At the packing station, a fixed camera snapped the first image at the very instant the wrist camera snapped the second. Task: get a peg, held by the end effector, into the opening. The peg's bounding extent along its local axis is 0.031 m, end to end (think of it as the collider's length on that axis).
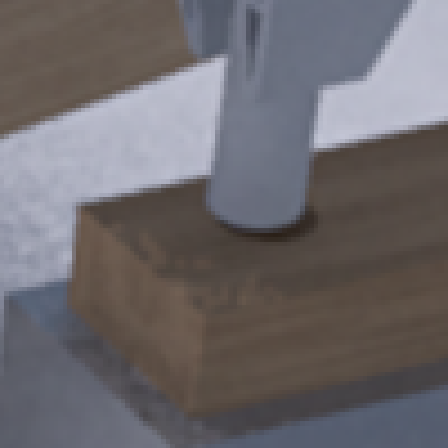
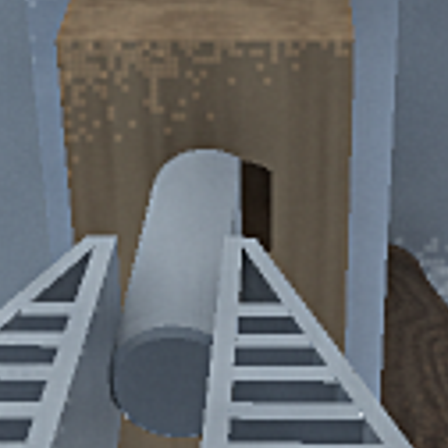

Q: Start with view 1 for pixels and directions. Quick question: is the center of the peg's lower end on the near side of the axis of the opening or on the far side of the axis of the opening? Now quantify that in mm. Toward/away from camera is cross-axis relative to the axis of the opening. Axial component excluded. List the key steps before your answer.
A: View 1: leading end at (253, 207), opening at (267, 216)
View 2: leading end at (209, 196), opening at (236, 211)
Let g be the gap along the axis, d the offset away from view 1's camera, and s the offset to the right in view 1
s ≈ -1.7 mm
In view 1 it looks 0.9 mm out along the axis: 0.87 g + 0.5 d = 0.9
In view 2 it looks -2.8 mm across the axis (right is positive): 0.84 d - 0.54 s = -2.8
Solving: g = 3.6 mm, d = -4.4 mm
So: 4.4 mm to the near side
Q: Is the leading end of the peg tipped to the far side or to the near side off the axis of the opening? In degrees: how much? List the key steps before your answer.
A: If it were straight, the peg would be seen about 60° from end-on
It's seen about 58° from end-on
Its back end leans 60 - 58 = 2° to the near side, so its leading end points to the far side
So: 2° to the far side
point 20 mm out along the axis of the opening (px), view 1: (287, 71)
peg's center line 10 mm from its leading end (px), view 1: (264, 136)
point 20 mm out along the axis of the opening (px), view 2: (229, 326)
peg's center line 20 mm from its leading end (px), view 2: (189, 310)
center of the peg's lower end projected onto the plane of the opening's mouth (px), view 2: (210, 178)
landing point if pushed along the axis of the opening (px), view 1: (250, 232)
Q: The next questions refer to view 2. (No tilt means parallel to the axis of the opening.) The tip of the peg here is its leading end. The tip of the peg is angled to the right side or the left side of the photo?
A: It is angled to the right side.
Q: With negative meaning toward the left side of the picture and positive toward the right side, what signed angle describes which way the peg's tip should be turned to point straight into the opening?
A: -2°
